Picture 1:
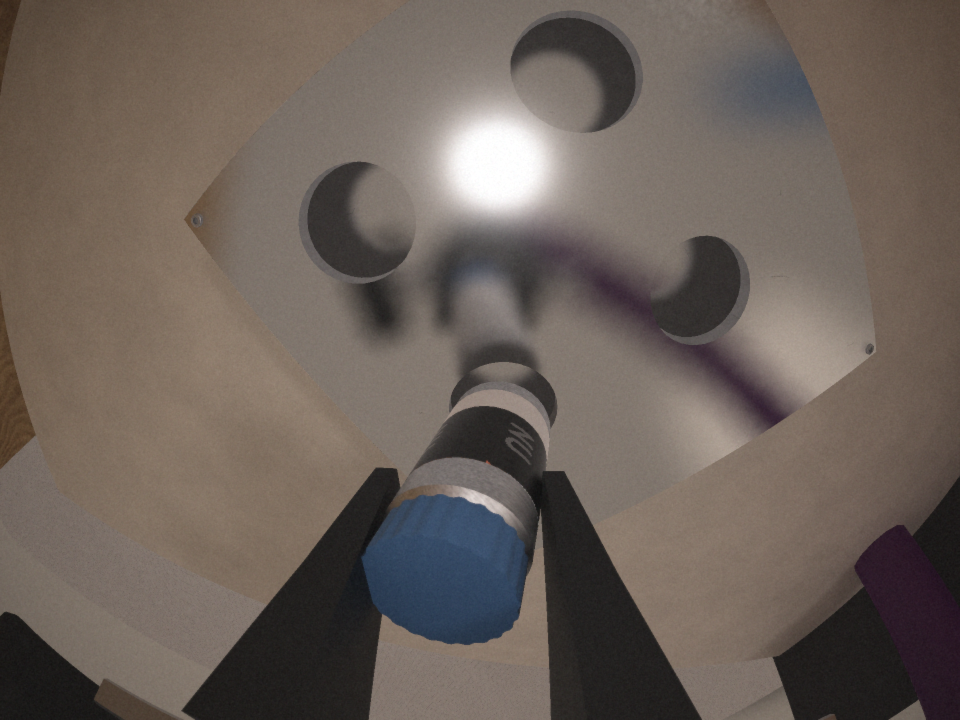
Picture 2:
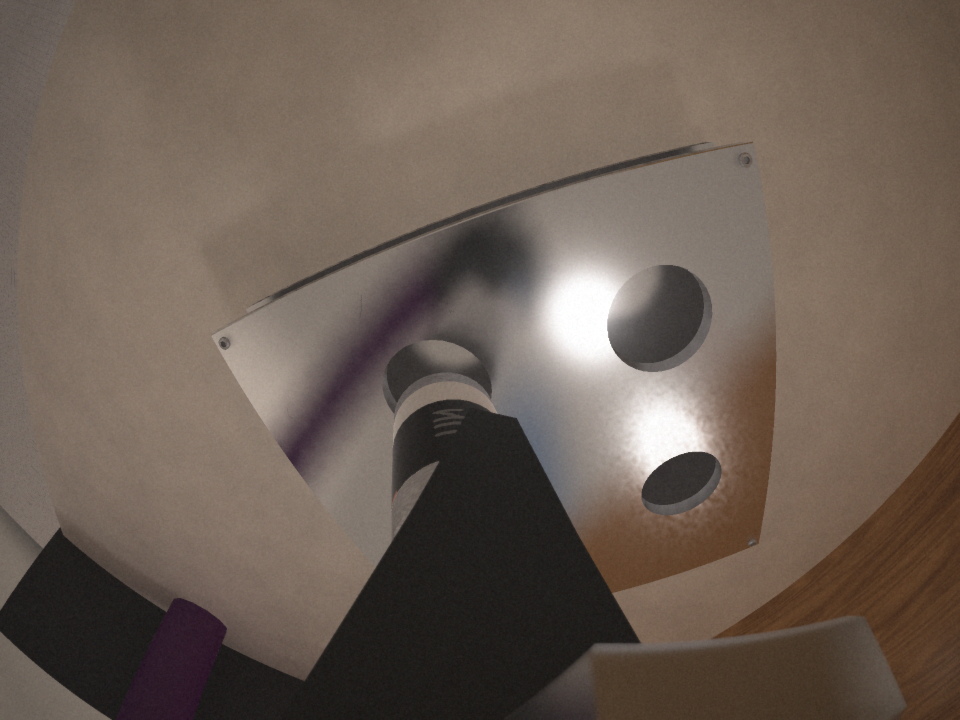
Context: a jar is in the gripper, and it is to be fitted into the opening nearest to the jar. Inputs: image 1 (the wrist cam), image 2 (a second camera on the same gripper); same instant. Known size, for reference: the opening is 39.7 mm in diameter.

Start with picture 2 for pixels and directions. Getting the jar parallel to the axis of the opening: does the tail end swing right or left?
left
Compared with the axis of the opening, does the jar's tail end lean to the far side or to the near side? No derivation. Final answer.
near side
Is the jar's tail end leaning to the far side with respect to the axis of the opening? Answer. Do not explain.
no
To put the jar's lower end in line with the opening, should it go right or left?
left
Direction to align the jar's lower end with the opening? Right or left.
left
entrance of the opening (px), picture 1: (503, 410)
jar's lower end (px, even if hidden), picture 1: (501, 425)
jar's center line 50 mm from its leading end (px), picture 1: (465, 520)
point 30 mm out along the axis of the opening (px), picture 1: (504, 464)
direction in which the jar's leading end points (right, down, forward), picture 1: [0.19, -0.30, 0.94]
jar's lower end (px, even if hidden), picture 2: (444, 416)
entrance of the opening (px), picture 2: (436, 390)
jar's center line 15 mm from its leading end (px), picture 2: (448, 439)
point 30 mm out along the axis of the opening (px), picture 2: (423, 442)
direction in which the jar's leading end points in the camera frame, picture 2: [-0.18, -0.34, 0.92]
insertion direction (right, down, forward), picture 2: [0.02, -0.46, 0.89]
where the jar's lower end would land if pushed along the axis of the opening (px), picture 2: (448, 391)
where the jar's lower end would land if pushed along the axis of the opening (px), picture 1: (501, 400)
